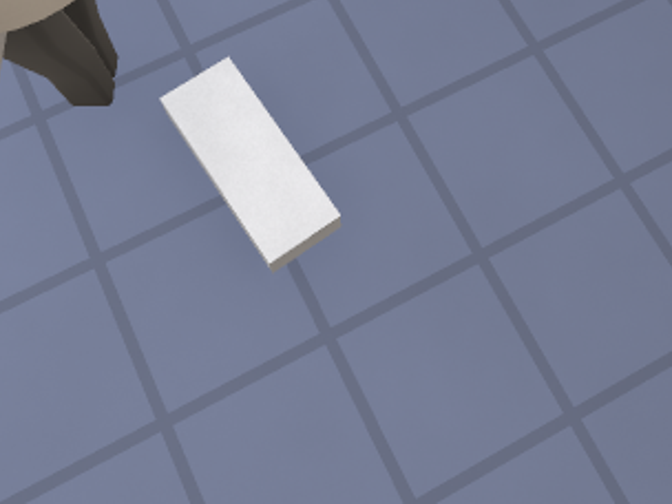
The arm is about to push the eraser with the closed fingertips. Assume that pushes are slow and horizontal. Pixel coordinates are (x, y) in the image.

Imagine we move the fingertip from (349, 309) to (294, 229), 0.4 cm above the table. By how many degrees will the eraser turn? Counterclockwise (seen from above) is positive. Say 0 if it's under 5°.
0
